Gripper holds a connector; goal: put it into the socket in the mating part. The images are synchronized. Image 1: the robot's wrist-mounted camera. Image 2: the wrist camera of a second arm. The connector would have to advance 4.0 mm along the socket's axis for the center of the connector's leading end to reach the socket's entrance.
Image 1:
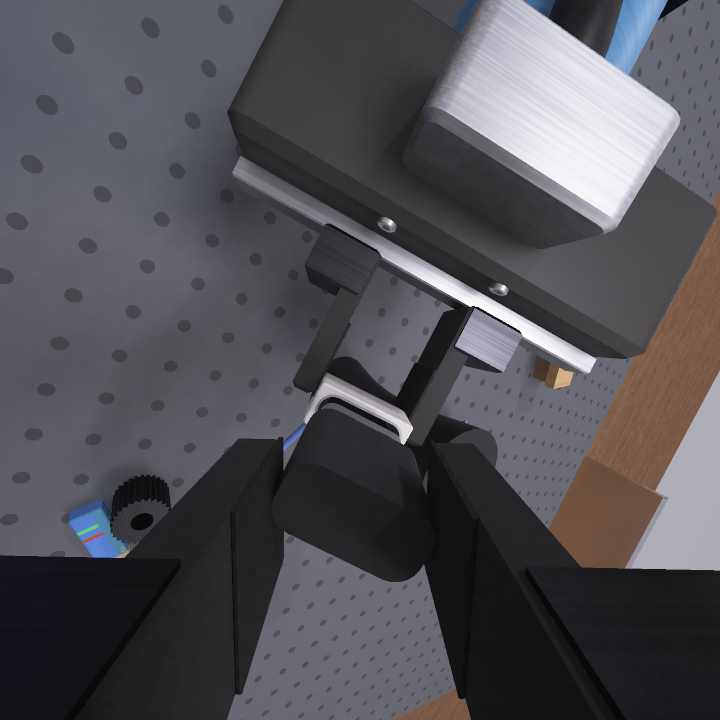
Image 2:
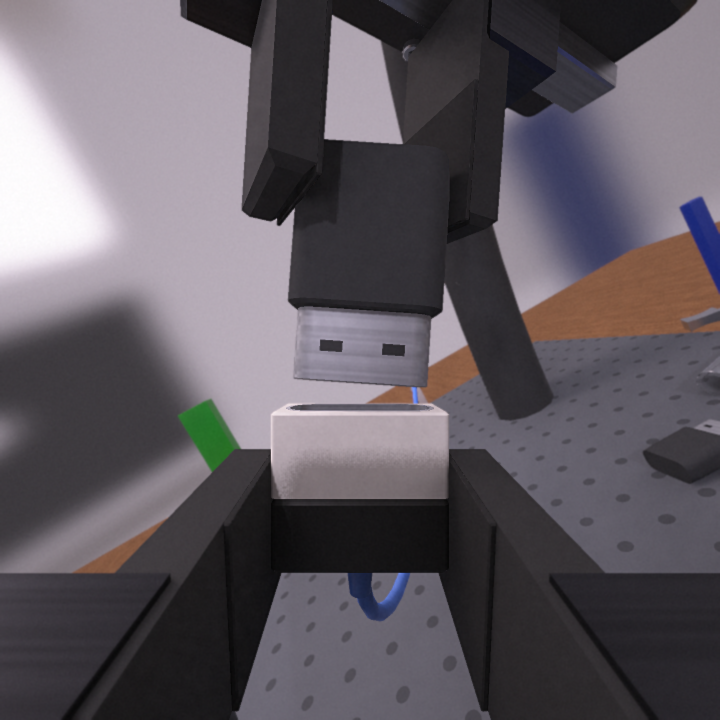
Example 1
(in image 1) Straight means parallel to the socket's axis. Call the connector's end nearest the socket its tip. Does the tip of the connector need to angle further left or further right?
Further left
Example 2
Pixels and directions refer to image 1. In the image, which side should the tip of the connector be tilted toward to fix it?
Left
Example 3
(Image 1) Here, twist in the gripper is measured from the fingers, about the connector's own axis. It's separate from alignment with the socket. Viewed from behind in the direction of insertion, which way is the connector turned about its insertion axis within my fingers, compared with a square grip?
Clockwise
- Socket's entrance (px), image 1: (358, 425)
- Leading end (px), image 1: (359, 430)
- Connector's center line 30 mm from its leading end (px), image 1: (355, 499)
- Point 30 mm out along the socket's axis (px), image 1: (366, 487)
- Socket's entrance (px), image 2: (359, 407)
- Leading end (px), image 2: (359, 383)
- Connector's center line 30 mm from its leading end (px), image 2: (372, 202)
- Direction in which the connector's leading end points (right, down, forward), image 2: [-0.07, 1.00, -0.03]
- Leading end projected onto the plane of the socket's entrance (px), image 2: (359, 407)
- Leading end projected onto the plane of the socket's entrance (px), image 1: (358, 425)
